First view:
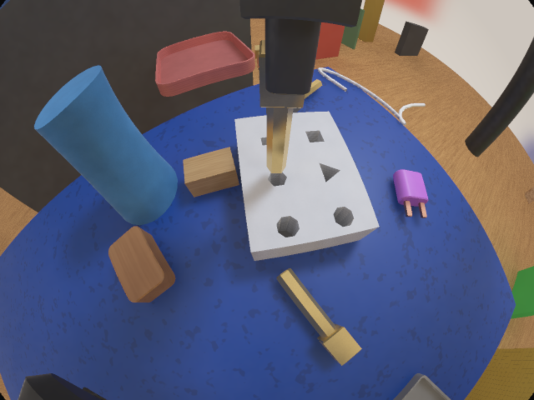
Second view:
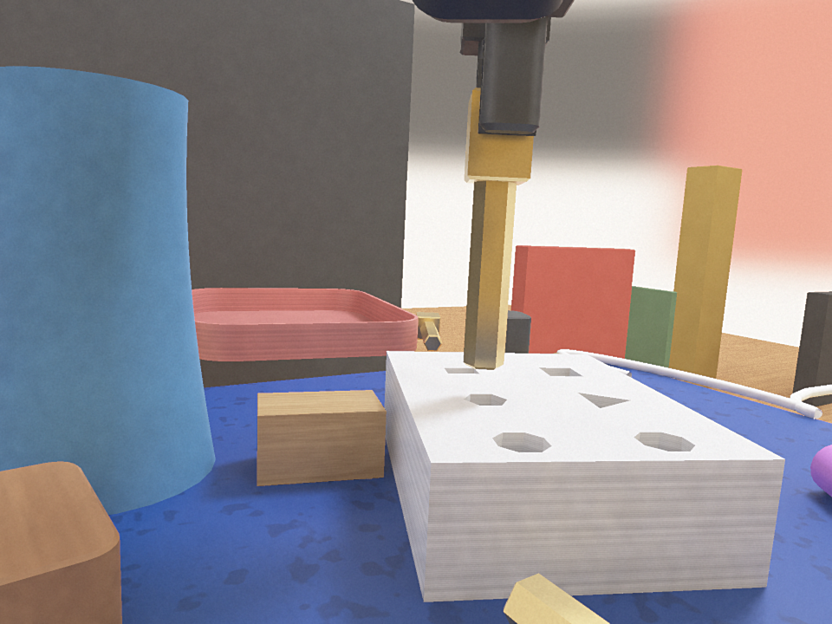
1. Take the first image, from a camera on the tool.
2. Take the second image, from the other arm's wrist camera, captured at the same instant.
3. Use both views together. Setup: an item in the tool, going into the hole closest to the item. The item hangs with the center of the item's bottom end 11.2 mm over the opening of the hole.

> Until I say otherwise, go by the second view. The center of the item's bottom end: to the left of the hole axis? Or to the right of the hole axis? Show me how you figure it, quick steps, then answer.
Lower end at (483, 366), hole at (485, 399)
Gap along the axis ≈ 11.2 mm
Pushed straight in, it lands at (481, 397)
Its miss has a component of 4.7 px to the left
Scale that way ≈ 2.89 px/mm
Offset = 4.7 / 2.89 = 1.6 mm
Final answer: Left
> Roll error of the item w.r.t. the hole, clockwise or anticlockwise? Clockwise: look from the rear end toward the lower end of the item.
Clockwise
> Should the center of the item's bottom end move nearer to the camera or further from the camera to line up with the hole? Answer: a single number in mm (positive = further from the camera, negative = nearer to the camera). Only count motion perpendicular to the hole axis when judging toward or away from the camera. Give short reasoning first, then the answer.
The second view: lower end at (483, 366), hole at (485, 399)
The first view: lower end at (276, 167), hole at (277, 178)
Let g be the gap along the axis, d the offset away from the second view's camera, and s the offset to the right in the second view
s ≈ -1.6 mm
In the second view it looks 11.4 mm out along the axis: 0.96 g + 0.28 d = 11.4
In the first view it looks 8.0 mm out along the axis: 0.53 g + 0.85 d - 0.01 s = 8.0
Solving: g = 11.2 mm, d = 2.4 mm
Final answer: -2.4
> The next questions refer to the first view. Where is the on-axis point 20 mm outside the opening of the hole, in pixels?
(278, 163)
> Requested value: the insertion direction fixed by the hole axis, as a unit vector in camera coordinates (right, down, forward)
[0.00, 0.44, 0.90]
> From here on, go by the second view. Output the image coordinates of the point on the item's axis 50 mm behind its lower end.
(492, 220)
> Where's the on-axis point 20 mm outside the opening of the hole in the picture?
(489, 342)
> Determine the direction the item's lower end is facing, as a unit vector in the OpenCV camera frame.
[-0.05, 0.99, 0.15]
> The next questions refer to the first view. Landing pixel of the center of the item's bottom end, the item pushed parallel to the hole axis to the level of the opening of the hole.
(275, 175)
